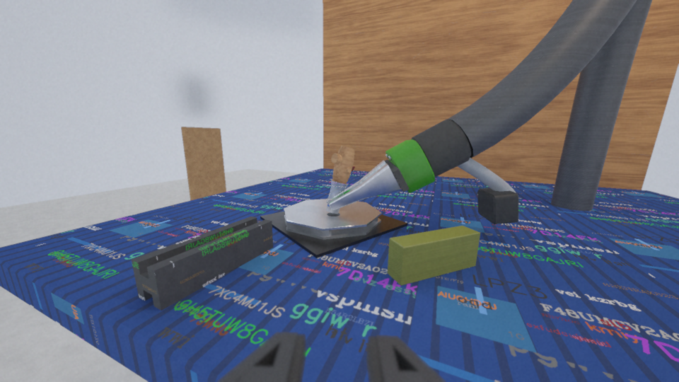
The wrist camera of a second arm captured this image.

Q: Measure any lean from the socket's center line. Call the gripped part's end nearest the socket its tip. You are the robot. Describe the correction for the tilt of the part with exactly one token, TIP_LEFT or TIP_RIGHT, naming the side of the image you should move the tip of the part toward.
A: TIP_RIGHT
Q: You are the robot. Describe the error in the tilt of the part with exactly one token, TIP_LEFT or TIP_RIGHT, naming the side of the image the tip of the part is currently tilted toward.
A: TIP_LEFT
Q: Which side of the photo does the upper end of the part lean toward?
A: The right.
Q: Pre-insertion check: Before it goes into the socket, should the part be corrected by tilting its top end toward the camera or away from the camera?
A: Its top end should be tilted 6° toward the camera.
